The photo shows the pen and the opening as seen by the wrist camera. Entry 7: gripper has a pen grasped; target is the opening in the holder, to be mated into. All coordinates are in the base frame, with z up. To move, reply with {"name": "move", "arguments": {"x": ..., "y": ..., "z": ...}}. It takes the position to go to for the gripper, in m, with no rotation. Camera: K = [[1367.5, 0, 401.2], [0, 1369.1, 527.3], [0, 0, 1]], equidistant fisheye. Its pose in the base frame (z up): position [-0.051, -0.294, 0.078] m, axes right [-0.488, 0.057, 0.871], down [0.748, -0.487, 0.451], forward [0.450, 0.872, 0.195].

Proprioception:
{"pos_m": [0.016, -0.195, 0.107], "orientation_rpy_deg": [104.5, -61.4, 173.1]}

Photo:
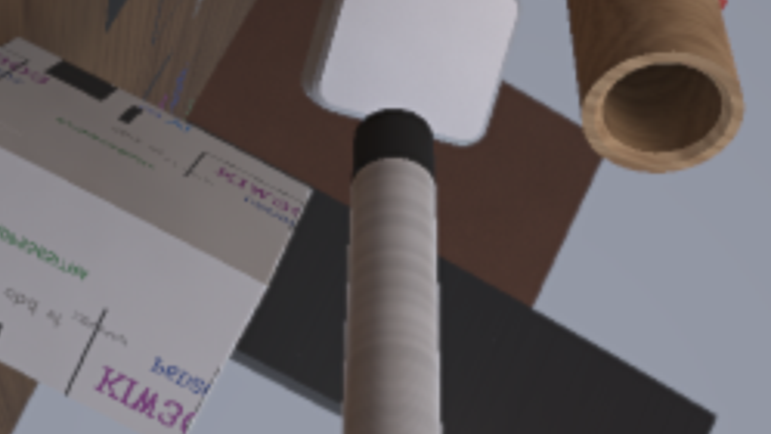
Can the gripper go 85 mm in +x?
{"name": "move", "arguments": {"x": 0.101, "y": -0.195, "z": 0.107}}
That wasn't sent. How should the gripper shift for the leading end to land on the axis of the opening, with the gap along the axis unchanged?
{"name": "move", "arguments": {"x": -0.001, "y": -0.193, "z": 0.138}}
